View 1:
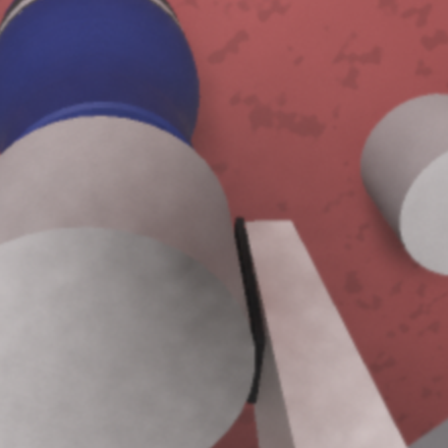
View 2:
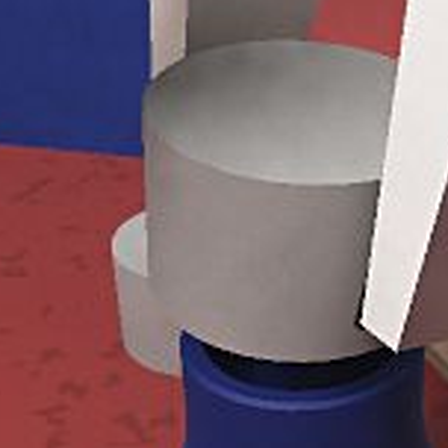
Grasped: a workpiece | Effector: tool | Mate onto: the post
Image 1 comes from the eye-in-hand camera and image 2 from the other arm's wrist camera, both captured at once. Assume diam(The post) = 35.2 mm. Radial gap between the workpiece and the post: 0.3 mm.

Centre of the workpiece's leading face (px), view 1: (101, 230)
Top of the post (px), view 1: (100, 198)
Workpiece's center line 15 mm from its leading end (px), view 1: (94, 301)
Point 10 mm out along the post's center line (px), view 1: (102, 235)
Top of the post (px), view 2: (303, 330)
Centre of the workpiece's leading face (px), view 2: (295, 271)
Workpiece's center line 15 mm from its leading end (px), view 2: (300, 178)
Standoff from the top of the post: 10 mm
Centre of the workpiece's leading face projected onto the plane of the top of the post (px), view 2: (297, 333)
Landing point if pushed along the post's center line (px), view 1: (99, 192)
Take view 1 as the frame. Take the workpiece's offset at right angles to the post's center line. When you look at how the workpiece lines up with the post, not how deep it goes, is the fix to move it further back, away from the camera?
Yes
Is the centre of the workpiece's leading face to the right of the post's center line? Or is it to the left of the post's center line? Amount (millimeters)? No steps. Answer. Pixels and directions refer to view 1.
0 mm
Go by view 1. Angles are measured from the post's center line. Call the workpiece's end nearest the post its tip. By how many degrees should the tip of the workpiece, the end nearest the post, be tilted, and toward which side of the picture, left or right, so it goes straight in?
6° to the left
